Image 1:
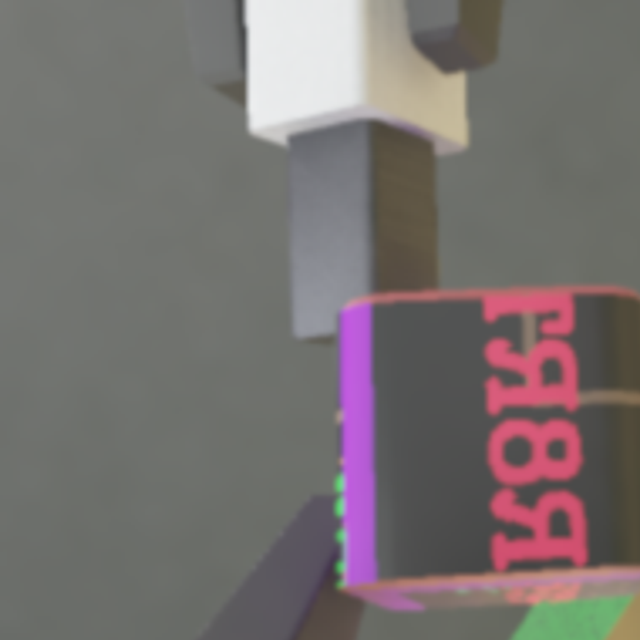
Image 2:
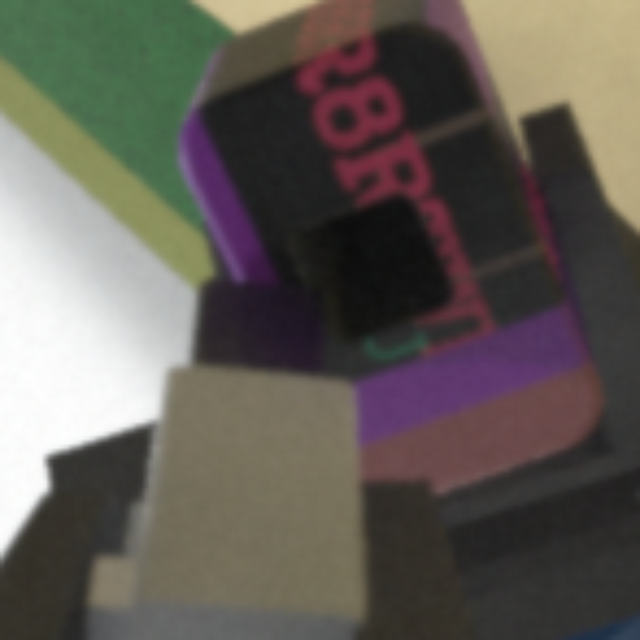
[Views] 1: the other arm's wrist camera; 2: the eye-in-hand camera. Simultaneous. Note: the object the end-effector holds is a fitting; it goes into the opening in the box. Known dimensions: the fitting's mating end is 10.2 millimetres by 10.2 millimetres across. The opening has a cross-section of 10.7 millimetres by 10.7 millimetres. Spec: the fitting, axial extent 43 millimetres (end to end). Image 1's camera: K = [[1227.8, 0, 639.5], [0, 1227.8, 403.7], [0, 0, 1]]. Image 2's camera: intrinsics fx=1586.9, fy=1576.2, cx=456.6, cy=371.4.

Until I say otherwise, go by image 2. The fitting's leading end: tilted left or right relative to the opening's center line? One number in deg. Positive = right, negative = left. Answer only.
-4

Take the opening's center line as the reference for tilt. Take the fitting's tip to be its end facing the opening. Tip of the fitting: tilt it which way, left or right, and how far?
4° to the right

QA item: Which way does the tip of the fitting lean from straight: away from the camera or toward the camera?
The tip leans 6° toward the camera.

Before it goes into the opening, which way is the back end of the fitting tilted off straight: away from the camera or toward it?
The back end is tilted 6° away from the camera.

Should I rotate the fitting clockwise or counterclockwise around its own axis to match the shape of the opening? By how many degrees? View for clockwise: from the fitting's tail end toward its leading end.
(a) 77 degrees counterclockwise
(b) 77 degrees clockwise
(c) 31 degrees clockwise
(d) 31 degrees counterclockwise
d

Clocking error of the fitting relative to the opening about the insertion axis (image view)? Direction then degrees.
CW 31 deg

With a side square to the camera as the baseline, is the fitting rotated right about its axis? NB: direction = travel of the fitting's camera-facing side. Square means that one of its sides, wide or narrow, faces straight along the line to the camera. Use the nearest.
Yes

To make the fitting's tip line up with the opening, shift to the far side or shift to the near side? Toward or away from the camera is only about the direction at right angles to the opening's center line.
Near side

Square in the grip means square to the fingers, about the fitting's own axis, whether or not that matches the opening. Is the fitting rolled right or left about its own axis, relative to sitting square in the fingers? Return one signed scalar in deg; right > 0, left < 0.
10

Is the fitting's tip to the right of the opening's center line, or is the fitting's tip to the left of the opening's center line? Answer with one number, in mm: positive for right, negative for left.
-9
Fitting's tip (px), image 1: [367, 339]
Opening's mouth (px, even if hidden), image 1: [486, 359]
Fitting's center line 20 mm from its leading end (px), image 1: [361, 124]
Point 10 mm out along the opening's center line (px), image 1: [482, 256]
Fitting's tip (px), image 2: [256, 334]
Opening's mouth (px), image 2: [373, 269]
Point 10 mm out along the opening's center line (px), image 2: [370, 318]
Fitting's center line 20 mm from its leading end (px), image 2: [249, 477]
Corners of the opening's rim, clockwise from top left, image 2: [286, 236], [408, 189], [458, 302], [339, 346]
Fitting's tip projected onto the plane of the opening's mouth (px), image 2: [258, 323]
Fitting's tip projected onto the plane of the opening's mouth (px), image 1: [368, 362]
